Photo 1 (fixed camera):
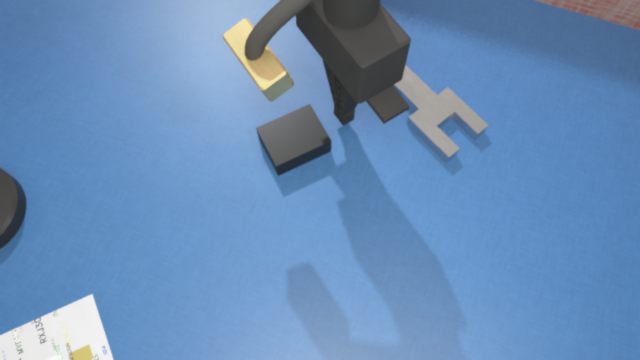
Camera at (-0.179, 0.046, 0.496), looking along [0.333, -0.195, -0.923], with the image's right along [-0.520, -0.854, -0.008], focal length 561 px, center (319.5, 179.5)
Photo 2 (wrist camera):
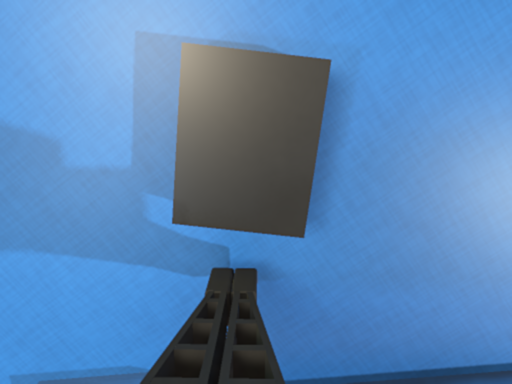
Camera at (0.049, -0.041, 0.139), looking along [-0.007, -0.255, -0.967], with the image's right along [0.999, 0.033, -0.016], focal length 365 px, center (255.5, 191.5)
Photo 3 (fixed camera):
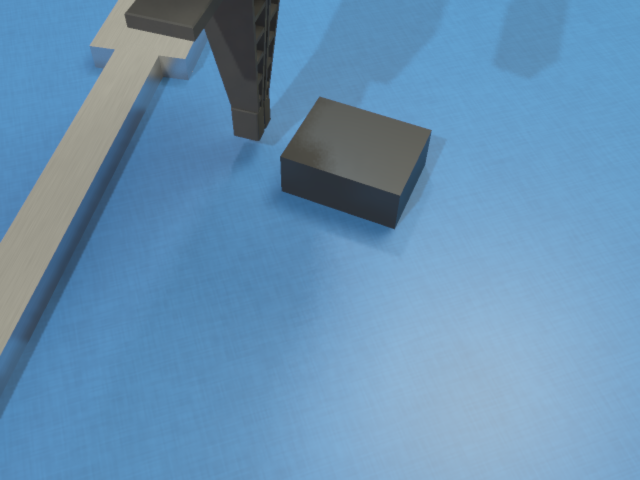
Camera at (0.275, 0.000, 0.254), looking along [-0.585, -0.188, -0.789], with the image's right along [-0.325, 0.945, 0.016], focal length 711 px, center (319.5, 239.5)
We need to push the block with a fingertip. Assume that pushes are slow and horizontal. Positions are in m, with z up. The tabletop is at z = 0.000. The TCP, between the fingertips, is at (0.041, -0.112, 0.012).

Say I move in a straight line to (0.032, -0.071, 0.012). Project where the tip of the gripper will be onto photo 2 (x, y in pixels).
(213, 179)

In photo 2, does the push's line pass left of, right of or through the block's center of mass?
Left of it

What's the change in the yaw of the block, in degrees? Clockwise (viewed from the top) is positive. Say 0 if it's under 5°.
9

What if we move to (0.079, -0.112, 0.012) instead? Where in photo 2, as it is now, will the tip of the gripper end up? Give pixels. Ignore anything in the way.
(334, 287)
